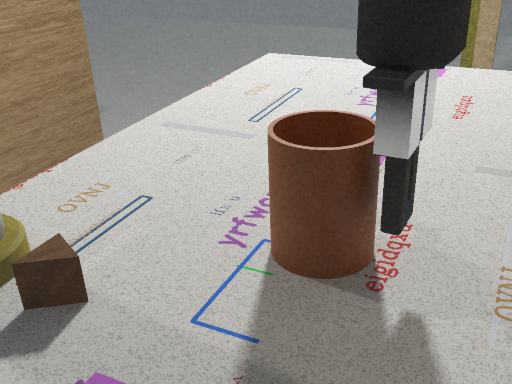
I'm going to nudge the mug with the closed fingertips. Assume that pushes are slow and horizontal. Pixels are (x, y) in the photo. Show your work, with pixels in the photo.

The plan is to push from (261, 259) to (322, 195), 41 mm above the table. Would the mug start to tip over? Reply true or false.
Center of mass: (326, 195)
The push is 41 mm up, and the edge of the base is 29 mm past the center of mass.
Tipping takes table friction over about 0.7, and most tables have less.
Answer: false
